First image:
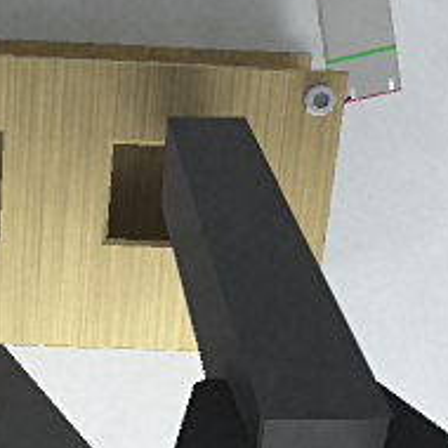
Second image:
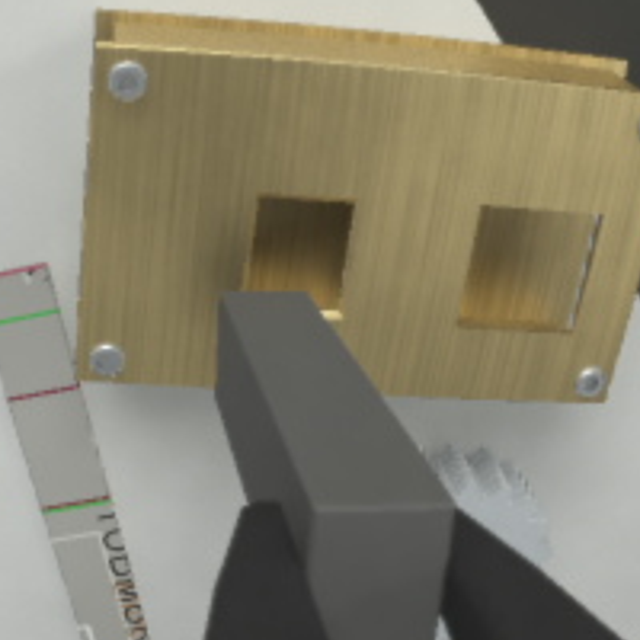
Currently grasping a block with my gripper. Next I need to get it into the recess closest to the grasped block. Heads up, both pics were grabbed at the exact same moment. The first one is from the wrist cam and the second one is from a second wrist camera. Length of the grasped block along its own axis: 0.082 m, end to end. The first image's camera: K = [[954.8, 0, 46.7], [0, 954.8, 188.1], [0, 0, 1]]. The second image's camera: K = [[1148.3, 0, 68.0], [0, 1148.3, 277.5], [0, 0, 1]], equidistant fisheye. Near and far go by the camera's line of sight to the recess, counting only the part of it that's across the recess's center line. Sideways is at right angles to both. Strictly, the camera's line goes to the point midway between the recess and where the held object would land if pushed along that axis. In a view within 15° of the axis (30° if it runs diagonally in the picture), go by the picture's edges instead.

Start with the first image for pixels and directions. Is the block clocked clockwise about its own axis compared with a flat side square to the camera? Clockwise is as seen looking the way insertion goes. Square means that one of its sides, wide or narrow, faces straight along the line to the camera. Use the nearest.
yes

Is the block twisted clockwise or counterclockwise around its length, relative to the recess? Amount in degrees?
counterclockwise, 3°

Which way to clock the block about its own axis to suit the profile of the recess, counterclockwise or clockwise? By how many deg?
clockwise, 3°

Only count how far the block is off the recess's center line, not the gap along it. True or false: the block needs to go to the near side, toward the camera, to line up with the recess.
False

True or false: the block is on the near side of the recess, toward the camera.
True

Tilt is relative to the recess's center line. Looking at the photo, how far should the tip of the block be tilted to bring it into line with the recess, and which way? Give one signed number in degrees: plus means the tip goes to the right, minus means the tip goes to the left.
-6°

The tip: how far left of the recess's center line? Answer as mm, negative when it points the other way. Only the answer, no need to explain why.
-11.9

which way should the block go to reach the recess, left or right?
left

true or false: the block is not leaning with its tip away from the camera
true

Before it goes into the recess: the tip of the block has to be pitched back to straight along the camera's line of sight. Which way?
Away from the lens
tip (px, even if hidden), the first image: (201, 159)
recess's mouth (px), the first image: (151, 194)
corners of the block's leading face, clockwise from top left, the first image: (168, 118), (241, 117), (233, 199), (163, 200)
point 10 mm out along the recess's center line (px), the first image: (157, 209)
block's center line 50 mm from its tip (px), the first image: (257, 314)
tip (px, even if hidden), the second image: (259, 344)
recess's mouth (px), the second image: (300, 257)
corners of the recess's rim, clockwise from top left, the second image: (259, 198), (356, 205), (338, 313), (245, 308)
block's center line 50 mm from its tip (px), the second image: (317, 464)
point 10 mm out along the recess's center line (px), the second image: (309, 283)
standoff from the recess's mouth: 11.9 mm
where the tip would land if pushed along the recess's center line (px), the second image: (251, 311)
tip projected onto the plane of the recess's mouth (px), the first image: (191, 145)

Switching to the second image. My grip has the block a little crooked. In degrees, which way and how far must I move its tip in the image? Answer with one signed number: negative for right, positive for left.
-5°

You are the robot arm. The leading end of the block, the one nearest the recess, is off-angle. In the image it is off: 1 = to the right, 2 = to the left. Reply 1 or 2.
2
